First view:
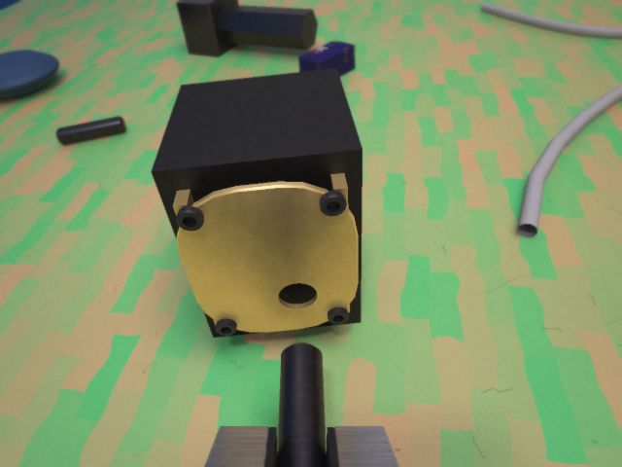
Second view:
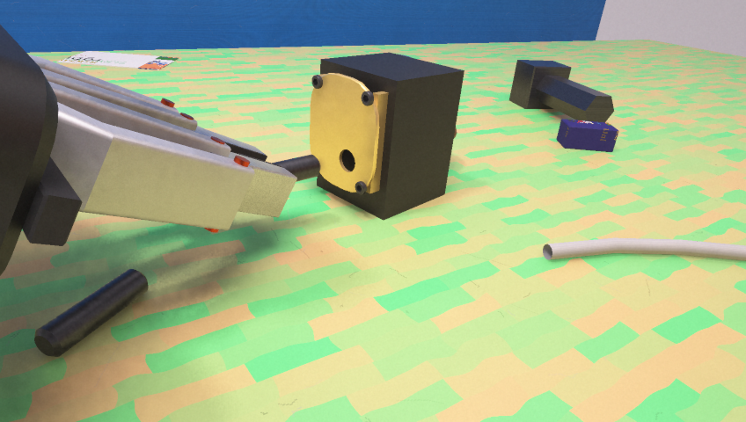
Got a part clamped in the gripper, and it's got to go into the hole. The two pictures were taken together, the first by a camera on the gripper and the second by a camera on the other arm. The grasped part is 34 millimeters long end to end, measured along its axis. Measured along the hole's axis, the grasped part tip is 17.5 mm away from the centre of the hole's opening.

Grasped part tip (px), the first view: (301, 351)
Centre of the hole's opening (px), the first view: (297, 296)
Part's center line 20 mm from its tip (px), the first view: (301, 442)
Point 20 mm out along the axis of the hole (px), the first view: (302, 366)
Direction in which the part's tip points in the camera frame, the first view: [0.00, -0.67, 0.75]
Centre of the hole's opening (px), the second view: (347, 160)
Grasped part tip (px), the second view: (315, 165)
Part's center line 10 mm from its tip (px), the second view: (294, 170)
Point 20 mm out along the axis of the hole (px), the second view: (310, 171)
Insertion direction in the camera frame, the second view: [0.70, -0.28, 0.66]
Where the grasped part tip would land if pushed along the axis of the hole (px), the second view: (347, 156)
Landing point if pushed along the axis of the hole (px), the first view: (297, 291)

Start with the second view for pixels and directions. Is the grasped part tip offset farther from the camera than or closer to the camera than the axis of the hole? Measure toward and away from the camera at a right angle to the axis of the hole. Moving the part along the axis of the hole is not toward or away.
Closer

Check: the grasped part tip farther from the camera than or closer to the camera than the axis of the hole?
Closer

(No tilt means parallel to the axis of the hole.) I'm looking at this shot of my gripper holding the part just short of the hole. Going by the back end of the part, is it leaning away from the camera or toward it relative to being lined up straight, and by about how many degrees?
Away from the camera, 3°

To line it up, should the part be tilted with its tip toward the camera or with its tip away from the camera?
Tilt it 3° with its tip away from the camera.

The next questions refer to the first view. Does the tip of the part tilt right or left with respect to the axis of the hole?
Right

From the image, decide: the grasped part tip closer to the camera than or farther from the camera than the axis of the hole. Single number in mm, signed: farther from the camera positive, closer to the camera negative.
-2

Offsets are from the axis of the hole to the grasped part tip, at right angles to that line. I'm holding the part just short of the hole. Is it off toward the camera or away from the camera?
It's off toward the camera.
